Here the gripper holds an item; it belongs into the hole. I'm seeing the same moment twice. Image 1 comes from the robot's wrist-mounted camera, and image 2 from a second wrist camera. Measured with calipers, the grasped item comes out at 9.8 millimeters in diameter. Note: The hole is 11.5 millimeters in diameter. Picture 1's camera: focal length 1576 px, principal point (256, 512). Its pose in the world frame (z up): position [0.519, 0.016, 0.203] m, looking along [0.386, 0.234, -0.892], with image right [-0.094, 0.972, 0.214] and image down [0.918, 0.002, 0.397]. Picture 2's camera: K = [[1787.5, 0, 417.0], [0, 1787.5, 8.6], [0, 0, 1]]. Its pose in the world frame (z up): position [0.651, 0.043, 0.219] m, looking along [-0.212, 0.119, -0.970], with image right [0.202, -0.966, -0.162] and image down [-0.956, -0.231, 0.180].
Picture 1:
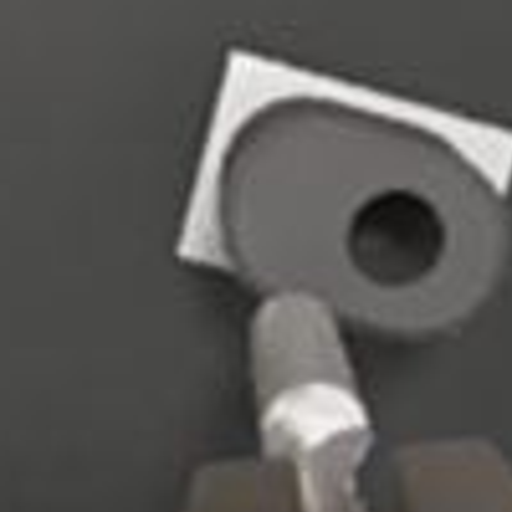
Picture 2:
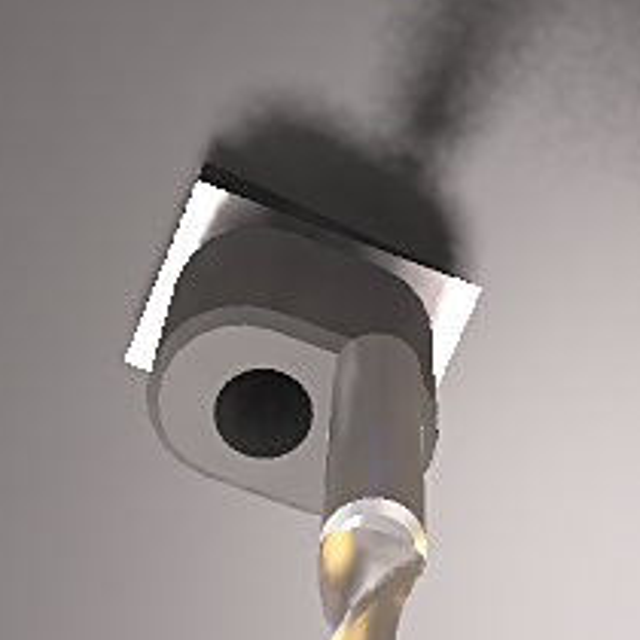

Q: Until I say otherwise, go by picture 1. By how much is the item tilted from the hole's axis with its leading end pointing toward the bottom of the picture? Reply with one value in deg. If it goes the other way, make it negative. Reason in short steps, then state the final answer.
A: Leading end at (292, 332)
50 mm back along its center line: (325, 484)
If it were straight, that would be at (322, 478)
The difference has a component of 5.8 px toward the bottom of the picture
At about 11.03 px/mm, that's 5.8 / 11.03 = 0.5 mm
Its rear end leans asin(0.5 / 50) = 1° that way, so its leading end points toward the top of the picture
Final answer: -1
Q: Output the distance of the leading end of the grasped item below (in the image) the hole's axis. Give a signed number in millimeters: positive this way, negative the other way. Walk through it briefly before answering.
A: Leading end at (292, 332), hole at (396, 239)
Gap along the axis ≈ 5.6 mm
Pushed straight in, it lands at (289, 321)
Its miss has a component of 81.0 px toward the bottom of the picture
Scale that way ≈ 8.41 px/mm
Offset = 81.0 / 8.41 = 9.6 mm
Final answer: 9.6
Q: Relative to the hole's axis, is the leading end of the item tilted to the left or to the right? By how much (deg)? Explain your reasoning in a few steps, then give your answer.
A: Leading end at (292, 332)
50 mm back along its center line: (325, 484)
If it were straight, that would be at (322, 478)
The difference has a component of 3.8 px to the right
At about 11.69 px/mm, that's 3.8 / 11.69 = 0.3 mm
Its rear end leans asin(0.3 / 50) = 0° that way
Final answer: 0 deg
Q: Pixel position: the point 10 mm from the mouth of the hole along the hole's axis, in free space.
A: (406, 256)
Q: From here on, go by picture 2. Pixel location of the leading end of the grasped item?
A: (377, 370)
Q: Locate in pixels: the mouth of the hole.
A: (263, 413)
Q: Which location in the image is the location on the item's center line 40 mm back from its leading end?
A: (372, 566)
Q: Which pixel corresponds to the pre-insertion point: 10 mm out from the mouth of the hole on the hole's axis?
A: (257, 456)
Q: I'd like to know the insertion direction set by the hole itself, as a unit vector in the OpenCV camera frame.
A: [-0.02, -0.26, 0.97]
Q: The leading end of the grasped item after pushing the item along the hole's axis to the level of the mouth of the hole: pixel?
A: (377, 347)
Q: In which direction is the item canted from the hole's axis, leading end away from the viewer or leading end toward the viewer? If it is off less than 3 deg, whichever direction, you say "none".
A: none
